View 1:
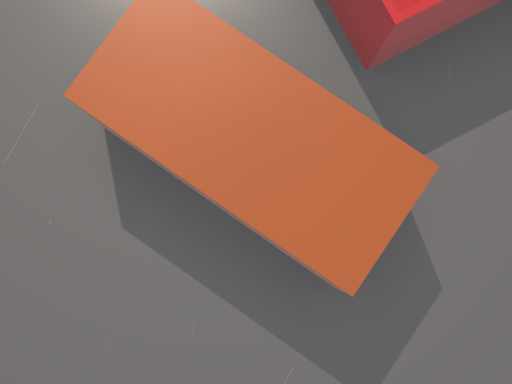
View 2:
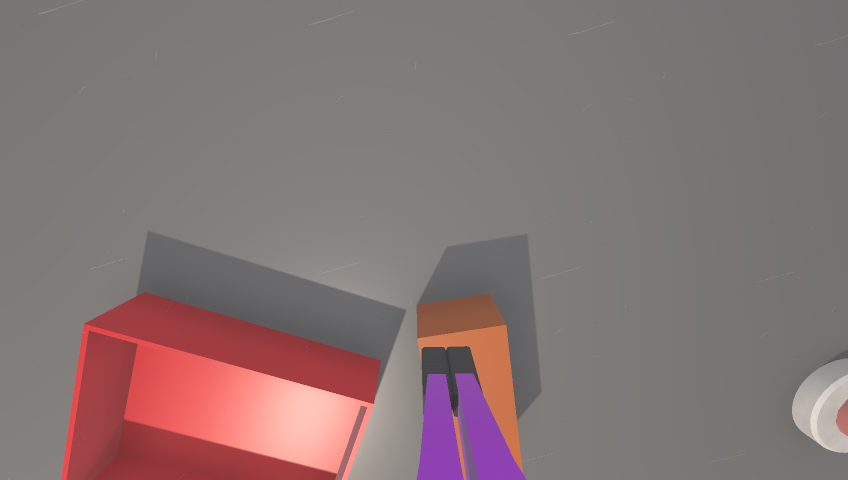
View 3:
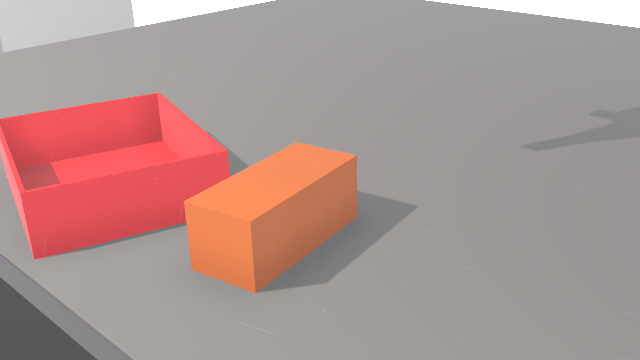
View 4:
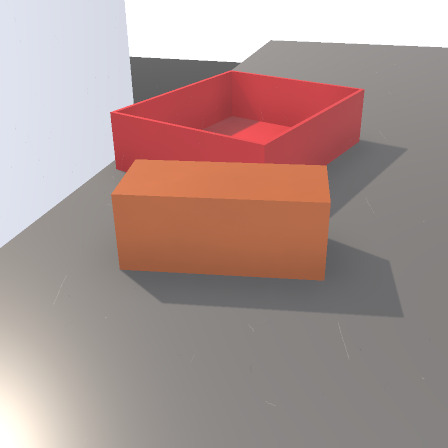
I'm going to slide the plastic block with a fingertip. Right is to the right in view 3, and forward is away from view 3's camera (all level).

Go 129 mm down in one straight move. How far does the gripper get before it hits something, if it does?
All the way
